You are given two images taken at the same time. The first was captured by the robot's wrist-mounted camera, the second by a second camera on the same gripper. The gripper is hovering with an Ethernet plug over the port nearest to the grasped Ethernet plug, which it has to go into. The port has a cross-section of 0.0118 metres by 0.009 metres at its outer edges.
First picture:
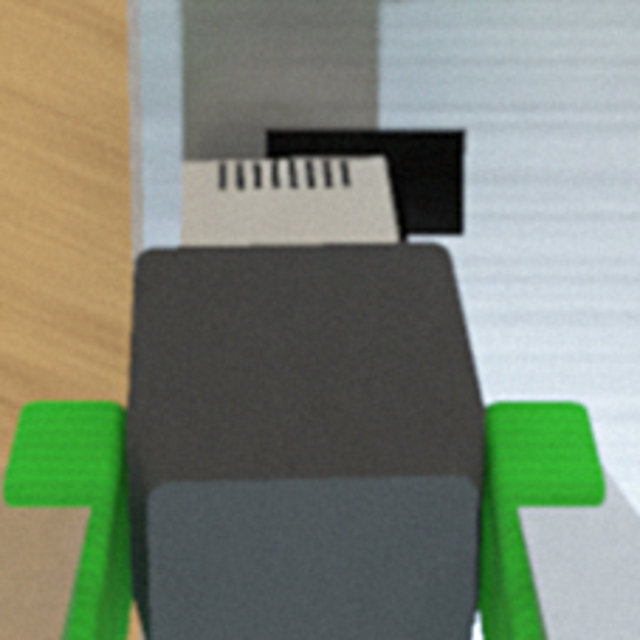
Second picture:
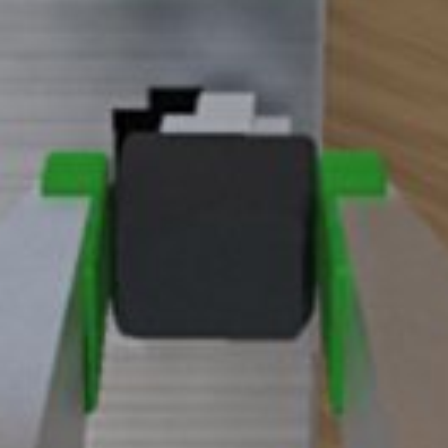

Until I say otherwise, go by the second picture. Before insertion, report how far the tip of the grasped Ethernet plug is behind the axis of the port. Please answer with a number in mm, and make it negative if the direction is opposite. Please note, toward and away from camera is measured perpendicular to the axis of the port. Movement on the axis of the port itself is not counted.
-0.5

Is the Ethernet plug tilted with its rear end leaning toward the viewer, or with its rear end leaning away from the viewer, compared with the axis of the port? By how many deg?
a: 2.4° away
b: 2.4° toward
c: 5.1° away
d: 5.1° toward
d

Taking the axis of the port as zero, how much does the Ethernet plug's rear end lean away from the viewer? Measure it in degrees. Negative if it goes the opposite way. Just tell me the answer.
-5.1

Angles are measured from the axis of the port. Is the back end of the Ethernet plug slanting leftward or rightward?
It slants leftward.

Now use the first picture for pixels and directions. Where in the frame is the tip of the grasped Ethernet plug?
x=282, y=209

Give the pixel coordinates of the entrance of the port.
x=365, y=182

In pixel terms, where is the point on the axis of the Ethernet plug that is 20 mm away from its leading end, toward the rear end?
x=297, y=389

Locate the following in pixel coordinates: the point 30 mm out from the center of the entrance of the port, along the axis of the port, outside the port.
x=381, y=410

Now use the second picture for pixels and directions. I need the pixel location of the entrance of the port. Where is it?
x=175, y=142

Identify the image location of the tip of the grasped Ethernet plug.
x=227, y=149

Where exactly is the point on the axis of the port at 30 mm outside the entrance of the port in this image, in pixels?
x=169, y=272

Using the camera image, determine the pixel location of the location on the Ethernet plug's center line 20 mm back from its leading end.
x=218, y=214

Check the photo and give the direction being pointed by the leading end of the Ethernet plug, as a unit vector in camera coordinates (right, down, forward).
[0.05, -0.31, 0.95]

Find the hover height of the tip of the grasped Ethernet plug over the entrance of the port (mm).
3.2

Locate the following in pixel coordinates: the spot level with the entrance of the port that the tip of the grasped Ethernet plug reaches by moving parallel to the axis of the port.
x=227, y=137

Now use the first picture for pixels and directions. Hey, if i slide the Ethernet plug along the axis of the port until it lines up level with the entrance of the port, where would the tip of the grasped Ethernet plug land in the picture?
x=283, y=190

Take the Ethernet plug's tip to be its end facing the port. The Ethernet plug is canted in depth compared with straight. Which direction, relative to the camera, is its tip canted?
Toward the camera
